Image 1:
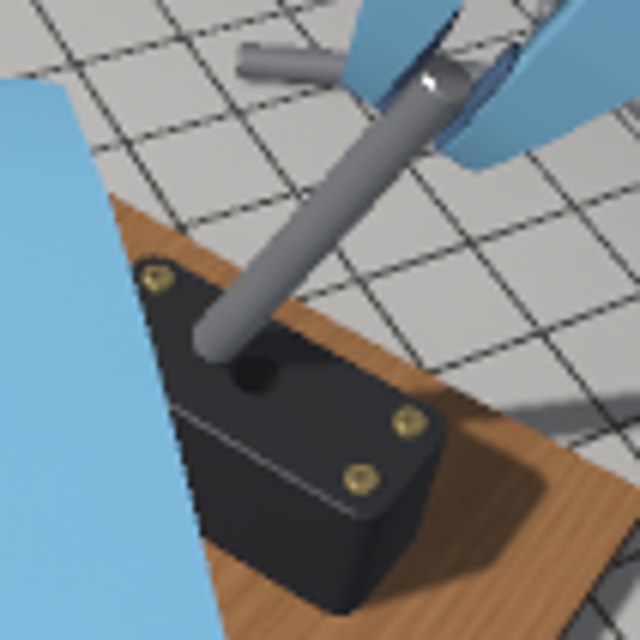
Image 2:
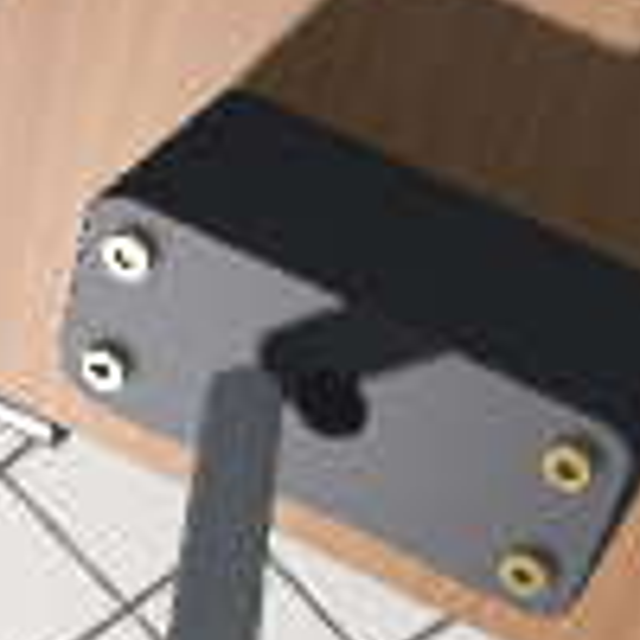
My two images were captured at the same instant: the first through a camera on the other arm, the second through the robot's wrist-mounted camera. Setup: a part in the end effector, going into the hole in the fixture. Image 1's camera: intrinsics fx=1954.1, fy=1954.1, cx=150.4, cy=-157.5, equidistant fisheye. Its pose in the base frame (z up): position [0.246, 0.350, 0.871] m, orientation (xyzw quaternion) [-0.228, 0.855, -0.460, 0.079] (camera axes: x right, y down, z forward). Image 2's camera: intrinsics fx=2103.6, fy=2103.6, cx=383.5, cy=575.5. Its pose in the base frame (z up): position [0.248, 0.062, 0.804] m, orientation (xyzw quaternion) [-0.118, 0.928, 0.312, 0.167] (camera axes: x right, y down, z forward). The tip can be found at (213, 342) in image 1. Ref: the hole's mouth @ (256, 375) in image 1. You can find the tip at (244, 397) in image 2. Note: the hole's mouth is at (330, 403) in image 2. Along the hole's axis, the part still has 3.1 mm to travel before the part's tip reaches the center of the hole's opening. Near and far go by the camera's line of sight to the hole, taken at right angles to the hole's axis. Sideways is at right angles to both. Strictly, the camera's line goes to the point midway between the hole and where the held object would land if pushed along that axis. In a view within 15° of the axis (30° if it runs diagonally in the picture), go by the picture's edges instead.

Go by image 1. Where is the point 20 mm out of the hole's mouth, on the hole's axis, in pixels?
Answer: (272, 283)
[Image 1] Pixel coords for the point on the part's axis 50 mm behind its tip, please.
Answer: (376, 160)
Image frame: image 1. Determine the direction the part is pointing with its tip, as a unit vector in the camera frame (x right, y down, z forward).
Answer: [-0.39, 0.65, 0.65]
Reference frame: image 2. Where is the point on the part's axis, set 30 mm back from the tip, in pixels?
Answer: (217, 601)
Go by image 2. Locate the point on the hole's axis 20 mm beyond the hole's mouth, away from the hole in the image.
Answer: (236, 515)
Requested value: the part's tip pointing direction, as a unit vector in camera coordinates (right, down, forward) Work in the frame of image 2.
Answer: [0.02, -0.62, 0.78]
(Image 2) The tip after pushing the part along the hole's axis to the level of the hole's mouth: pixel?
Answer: (258, 381)
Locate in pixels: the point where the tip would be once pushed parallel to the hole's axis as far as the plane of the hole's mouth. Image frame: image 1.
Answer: (211, 356)
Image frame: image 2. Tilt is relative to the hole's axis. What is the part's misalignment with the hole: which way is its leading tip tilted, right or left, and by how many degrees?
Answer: Left, 19 degrees
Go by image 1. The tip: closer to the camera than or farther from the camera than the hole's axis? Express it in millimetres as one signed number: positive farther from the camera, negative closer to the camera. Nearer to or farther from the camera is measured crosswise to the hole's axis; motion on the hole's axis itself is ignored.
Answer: 2.2
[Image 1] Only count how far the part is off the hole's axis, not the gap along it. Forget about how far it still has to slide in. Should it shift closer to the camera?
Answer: Yes
